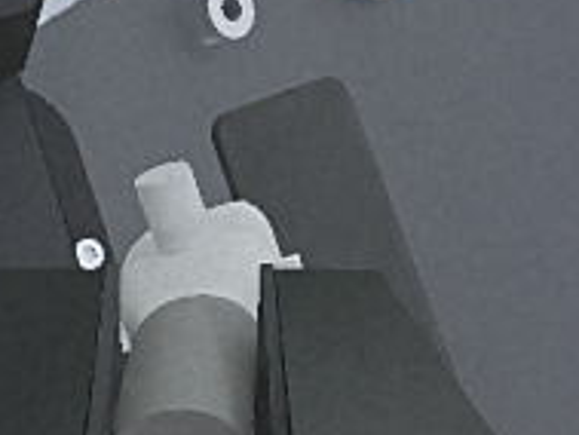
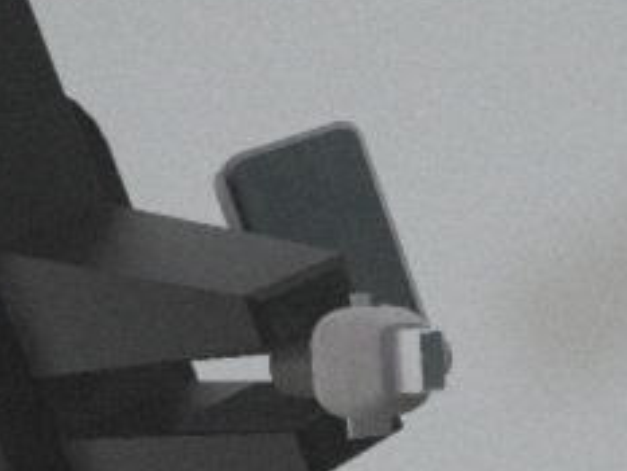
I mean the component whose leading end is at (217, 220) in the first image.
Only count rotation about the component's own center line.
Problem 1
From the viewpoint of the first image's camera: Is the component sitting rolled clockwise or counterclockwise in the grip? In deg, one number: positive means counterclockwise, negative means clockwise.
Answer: 18.9
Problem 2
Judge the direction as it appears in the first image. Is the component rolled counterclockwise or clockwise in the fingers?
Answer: counterclockwise
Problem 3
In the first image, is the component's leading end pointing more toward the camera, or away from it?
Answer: away
